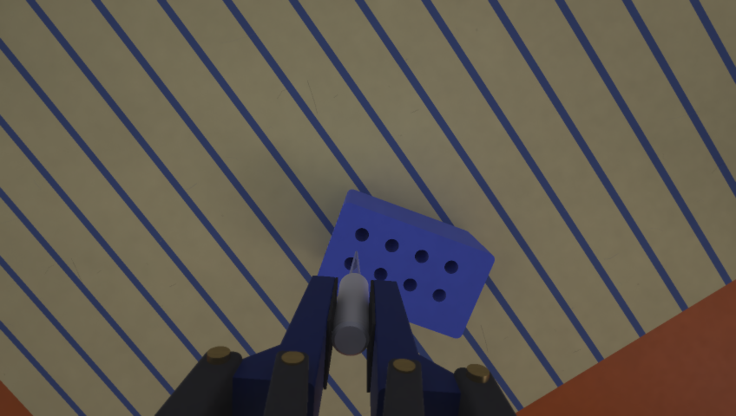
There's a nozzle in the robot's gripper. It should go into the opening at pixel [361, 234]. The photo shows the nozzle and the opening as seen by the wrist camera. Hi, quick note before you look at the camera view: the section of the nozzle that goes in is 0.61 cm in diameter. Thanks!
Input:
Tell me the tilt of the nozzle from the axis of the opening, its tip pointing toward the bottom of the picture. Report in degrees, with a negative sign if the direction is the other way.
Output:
-2.0

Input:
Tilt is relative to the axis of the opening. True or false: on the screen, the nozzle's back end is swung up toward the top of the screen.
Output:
False

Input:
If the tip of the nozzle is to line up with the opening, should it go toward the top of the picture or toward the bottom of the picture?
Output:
up

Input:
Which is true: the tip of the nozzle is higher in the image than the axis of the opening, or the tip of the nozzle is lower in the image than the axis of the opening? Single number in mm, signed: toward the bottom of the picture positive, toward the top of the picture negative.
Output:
6

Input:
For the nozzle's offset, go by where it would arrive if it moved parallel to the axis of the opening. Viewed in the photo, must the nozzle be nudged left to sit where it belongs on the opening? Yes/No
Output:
No

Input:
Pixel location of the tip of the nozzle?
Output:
(356, 252)

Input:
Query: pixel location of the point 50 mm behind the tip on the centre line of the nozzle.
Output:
(353, 294)

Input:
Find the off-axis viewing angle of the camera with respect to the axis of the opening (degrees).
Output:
13.2°

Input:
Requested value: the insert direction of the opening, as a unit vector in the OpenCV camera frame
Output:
[0.01, -0.17, 0.98]

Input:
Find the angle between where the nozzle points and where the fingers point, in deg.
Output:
0.0°

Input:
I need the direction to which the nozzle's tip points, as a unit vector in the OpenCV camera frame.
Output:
[0.01, -0.21, 0.98]

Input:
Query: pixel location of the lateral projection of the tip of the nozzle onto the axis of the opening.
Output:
(361, 239)

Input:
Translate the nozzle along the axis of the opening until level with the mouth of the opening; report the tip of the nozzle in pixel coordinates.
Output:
(356, 247)
